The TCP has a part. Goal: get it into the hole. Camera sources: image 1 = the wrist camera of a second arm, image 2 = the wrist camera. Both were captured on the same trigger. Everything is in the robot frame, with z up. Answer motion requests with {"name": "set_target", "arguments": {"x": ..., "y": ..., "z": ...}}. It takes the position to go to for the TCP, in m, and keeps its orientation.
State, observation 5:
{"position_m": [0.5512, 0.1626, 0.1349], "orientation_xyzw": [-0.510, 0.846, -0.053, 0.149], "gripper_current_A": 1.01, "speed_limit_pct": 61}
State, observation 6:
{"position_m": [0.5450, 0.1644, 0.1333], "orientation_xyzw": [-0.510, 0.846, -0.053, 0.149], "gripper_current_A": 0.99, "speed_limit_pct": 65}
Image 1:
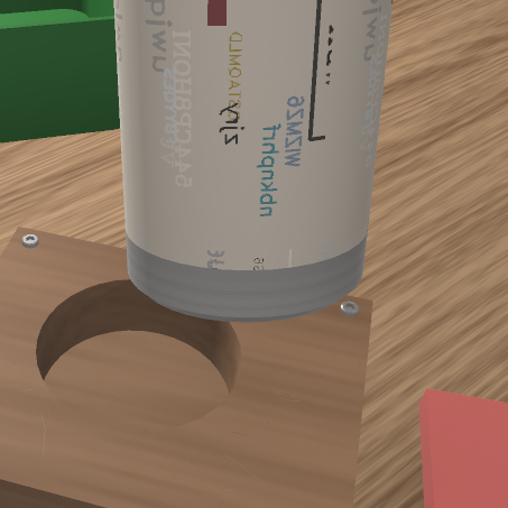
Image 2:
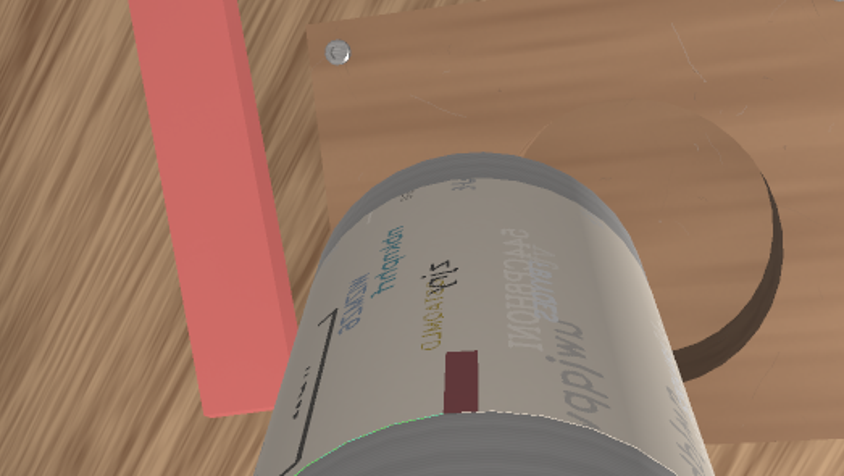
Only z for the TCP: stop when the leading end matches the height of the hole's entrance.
{"name": "set_target", "arguments": {"x": 0.5450, "y": 0.1644, "z": 0.1048}}
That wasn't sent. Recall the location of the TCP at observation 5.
[0.5512, 0.1626, 0.1349]
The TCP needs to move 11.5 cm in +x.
{"name": "set_target", "arguments": {"x": 0.6600, "y": 0.1644, "z": 0.1333}}
